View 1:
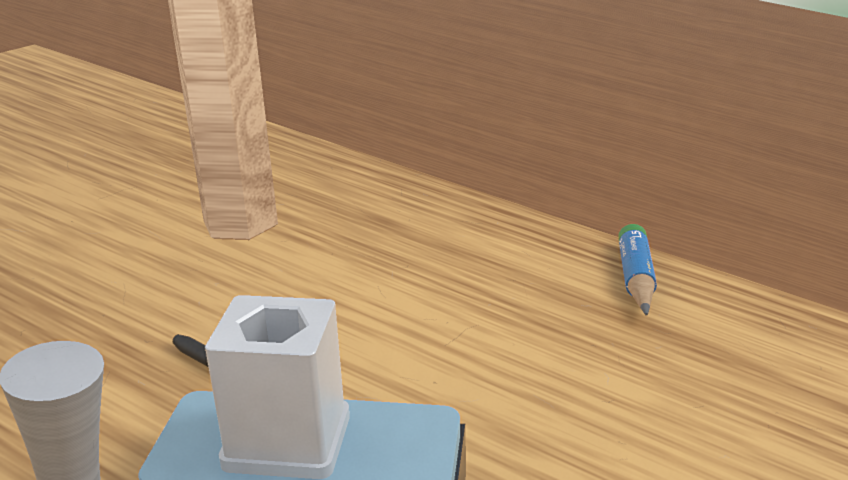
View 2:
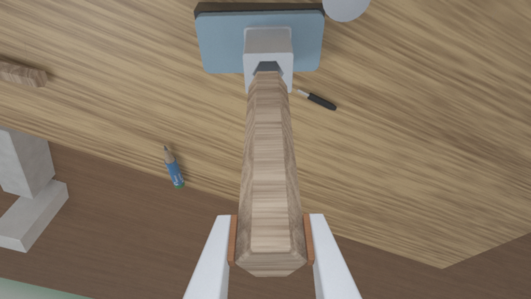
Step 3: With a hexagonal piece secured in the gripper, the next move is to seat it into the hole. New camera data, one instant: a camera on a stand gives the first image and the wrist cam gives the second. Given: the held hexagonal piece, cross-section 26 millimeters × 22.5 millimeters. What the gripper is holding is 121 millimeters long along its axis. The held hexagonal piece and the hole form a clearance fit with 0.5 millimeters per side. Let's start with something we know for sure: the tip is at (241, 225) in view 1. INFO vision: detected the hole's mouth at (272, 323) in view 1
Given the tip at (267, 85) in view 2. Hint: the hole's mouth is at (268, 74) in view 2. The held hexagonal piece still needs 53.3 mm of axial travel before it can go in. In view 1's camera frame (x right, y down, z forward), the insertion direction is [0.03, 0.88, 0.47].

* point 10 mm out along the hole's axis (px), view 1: (269, 301)
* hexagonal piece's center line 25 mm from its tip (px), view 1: (231, 157)
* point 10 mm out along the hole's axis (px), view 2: (268, 80)
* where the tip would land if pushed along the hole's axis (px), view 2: (267, 51)
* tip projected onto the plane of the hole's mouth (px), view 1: (259, 354)
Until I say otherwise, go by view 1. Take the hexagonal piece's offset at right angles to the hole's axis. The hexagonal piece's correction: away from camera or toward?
Away from the camera.
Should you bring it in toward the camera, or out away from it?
Out away from it
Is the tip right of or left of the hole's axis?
left
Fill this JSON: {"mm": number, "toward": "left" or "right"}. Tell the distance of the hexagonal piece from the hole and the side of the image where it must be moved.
{"mm": 6.4, "toward": "right"}
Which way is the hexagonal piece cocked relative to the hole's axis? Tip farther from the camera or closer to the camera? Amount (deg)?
0 degrees
